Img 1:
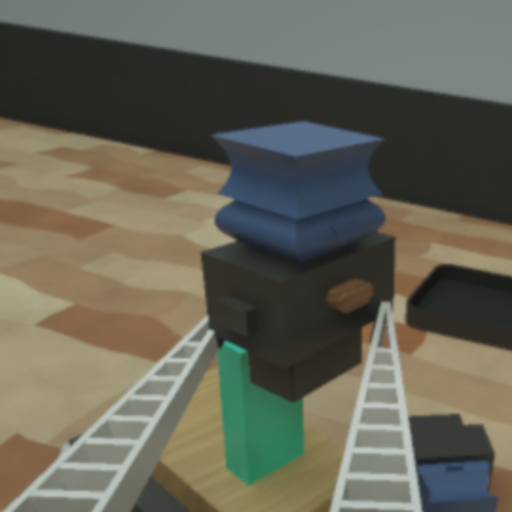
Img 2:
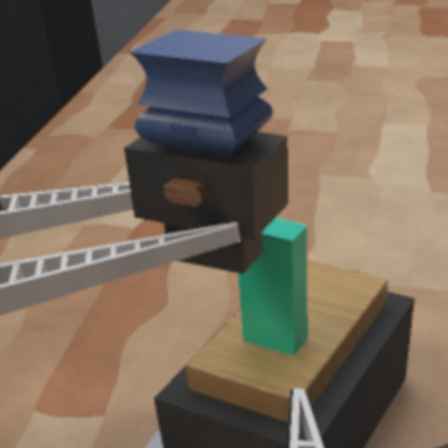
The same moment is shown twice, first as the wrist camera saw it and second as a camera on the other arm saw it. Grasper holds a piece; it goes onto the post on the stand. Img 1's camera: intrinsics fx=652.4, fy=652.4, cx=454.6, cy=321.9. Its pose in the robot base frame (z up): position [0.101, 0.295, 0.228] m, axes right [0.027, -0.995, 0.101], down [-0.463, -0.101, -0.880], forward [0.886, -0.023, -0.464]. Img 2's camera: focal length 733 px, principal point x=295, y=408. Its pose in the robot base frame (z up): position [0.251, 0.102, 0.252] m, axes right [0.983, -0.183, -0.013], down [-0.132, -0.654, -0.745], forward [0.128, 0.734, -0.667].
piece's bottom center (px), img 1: x=308, y=372
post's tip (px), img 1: x=260, y=333
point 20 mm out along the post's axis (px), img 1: x=257, y=277
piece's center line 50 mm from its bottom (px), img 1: x=302, y=207
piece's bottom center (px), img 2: x=215, y=255
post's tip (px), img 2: x=270, y=225
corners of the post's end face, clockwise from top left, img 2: x=234, y=226, x=250, y=212, x=307, y=224, x=292, y=240
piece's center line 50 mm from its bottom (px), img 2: x=204, y=108
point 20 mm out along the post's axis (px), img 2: x=268, y=175
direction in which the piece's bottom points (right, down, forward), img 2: [0.00, 0.77, 0.64]
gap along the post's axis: 1.8 mm
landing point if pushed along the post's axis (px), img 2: x=216, y=259
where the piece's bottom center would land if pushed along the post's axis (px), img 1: x=308, y=377
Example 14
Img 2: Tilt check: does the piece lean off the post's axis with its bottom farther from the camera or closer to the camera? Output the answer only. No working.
closer
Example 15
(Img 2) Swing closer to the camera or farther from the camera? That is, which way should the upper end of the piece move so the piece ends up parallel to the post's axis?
closer
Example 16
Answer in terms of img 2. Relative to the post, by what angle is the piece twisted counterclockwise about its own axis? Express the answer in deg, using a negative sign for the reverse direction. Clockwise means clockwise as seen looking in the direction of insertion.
5
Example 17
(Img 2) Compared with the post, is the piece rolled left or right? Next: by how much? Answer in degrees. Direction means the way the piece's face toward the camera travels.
right, 5°
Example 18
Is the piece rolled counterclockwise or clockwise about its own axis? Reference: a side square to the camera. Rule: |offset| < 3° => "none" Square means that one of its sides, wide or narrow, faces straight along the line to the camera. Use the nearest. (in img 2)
clockwise
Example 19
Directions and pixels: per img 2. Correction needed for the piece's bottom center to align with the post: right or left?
right
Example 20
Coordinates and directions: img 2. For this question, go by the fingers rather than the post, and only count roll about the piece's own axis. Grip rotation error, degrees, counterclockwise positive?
-32°
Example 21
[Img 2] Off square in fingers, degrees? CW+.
+32°
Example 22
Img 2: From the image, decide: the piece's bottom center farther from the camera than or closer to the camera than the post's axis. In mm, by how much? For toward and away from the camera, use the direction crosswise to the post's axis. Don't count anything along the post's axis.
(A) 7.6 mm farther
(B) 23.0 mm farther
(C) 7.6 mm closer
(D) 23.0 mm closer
D
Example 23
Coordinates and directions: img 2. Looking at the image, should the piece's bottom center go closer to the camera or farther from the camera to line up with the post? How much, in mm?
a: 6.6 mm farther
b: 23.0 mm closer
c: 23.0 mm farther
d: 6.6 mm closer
c
